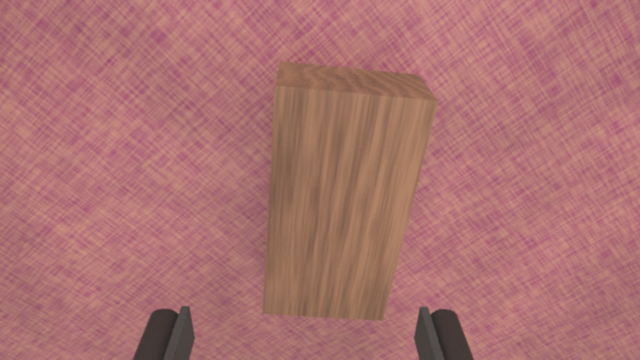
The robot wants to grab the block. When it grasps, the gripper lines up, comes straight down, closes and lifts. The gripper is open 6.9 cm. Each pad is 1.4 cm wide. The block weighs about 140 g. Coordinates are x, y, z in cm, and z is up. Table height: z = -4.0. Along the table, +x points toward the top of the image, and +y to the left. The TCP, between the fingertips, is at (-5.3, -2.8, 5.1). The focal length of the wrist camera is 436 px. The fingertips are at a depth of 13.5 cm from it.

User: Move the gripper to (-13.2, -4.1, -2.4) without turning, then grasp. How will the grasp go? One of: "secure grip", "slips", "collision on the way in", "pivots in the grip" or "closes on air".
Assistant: closes on air
